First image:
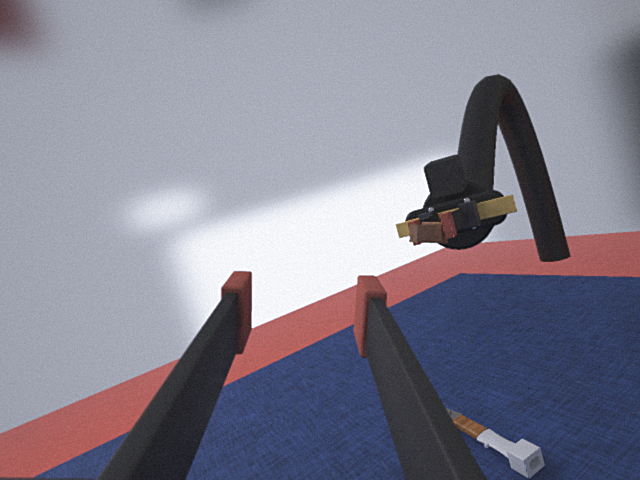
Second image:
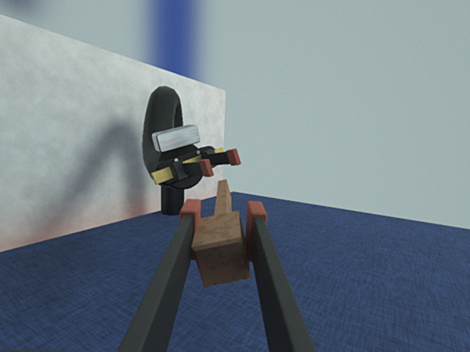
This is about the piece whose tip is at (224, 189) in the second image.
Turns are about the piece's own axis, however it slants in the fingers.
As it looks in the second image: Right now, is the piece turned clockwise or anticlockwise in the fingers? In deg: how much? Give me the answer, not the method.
15° anticlockwise
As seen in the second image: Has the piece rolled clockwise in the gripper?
no
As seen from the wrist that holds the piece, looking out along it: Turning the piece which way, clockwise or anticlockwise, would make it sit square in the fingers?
clockwise
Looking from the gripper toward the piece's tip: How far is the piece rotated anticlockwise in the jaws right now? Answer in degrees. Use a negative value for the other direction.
15
